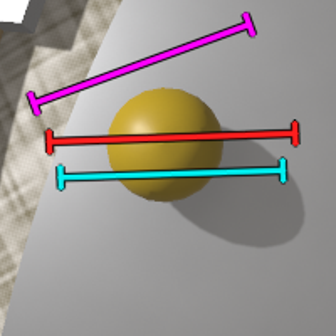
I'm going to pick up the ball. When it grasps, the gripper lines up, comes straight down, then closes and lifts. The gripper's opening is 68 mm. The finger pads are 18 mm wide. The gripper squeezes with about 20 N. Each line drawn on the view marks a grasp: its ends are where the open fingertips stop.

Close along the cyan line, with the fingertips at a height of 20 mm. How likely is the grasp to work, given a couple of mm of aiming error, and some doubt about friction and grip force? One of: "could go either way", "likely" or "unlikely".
likely
